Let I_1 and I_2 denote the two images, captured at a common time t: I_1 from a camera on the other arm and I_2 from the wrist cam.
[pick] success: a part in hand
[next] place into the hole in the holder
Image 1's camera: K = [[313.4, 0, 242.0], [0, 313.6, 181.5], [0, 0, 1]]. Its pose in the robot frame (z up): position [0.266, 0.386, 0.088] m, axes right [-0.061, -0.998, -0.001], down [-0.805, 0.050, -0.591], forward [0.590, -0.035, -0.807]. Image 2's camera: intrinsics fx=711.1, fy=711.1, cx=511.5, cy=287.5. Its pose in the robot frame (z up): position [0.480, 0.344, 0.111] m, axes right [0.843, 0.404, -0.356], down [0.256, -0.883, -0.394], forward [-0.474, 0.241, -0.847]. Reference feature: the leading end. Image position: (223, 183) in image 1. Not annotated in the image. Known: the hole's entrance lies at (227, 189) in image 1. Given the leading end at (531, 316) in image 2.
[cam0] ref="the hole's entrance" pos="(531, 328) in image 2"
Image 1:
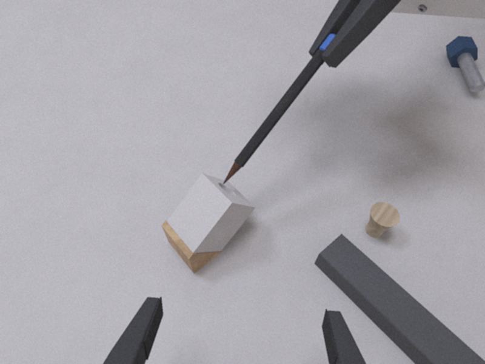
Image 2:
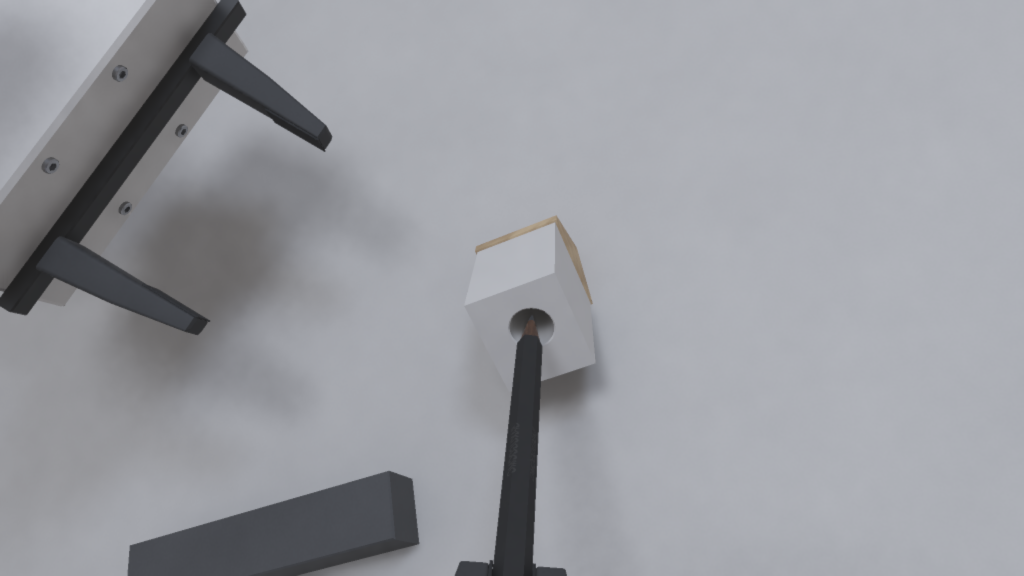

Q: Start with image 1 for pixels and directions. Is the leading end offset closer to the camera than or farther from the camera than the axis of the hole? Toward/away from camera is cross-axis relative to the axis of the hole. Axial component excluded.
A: Closer
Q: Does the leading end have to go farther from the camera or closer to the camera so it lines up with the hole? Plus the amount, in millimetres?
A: Farther, 3 mm
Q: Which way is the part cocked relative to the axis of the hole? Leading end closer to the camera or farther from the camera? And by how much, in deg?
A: 0 deg
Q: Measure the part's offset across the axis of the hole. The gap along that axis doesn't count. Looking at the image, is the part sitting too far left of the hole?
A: Yes
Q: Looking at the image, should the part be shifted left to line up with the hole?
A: No
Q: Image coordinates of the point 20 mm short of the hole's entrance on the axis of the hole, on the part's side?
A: (245, 165)
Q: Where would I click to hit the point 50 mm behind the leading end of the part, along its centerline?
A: (271, 121)
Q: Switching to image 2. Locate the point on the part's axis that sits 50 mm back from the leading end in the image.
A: (524, 417)
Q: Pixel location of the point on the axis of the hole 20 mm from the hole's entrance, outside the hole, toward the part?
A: (529, 363)
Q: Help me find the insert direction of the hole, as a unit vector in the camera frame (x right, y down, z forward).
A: [0.06, -0.45, 0.89]
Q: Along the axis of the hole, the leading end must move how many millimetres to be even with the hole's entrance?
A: 2 mm
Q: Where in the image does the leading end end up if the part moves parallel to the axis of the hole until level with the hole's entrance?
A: (532, 313)
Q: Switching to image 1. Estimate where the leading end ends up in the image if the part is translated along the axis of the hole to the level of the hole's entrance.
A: (221, 186)
